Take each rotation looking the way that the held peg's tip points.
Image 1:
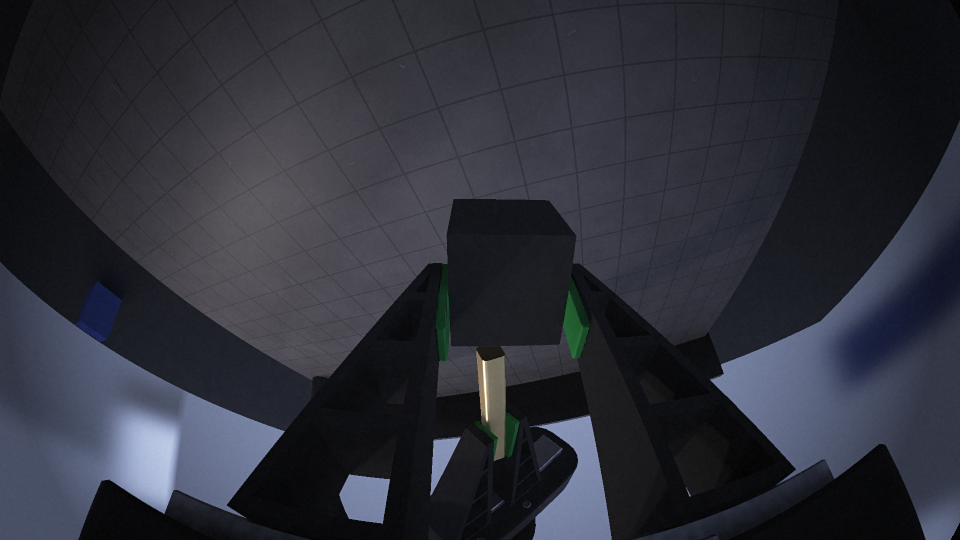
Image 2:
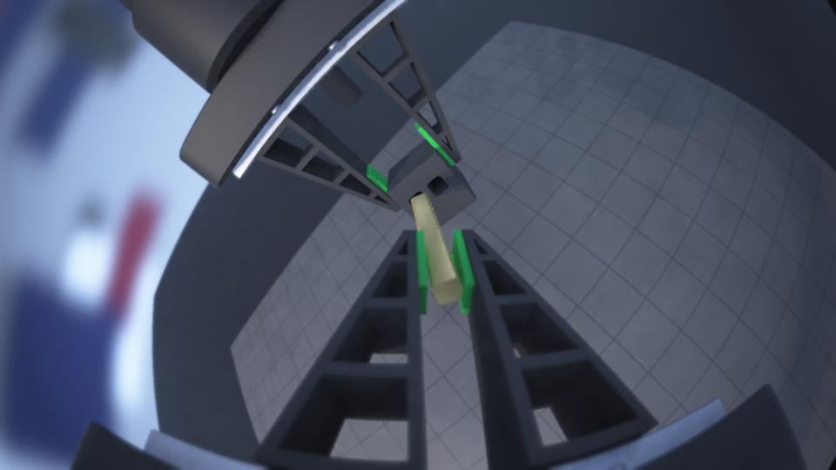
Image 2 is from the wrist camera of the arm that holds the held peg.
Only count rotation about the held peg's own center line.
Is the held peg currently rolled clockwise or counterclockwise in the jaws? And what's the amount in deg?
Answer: counterclockwise, 22°
